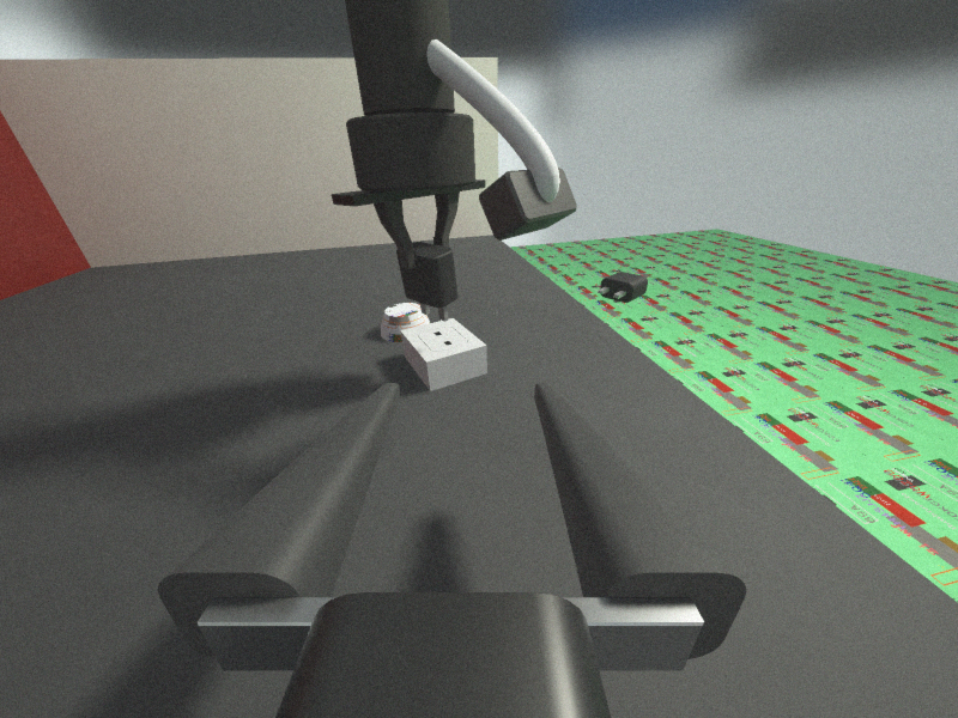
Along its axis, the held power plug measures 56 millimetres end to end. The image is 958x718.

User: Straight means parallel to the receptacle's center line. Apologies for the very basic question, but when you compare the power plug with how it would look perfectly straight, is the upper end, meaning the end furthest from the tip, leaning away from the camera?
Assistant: No
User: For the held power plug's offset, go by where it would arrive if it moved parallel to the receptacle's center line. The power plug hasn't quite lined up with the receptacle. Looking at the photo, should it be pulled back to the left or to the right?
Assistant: It should be pulled back to the right.
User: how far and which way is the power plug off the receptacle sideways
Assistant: 4.6 mm left
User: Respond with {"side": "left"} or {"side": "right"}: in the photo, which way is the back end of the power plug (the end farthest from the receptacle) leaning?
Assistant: {"side": "left"}
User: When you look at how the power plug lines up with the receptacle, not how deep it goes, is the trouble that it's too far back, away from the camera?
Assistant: No
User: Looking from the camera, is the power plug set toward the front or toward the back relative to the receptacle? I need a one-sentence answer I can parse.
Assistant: It is set toward the front.
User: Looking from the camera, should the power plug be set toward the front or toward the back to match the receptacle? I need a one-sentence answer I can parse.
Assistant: It should be set toward the back.
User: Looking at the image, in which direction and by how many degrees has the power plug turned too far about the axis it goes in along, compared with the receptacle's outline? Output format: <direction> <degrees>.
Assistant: counterclockwise 22
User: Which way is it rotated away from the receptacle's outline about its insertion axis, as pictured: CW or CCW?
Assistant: CCW
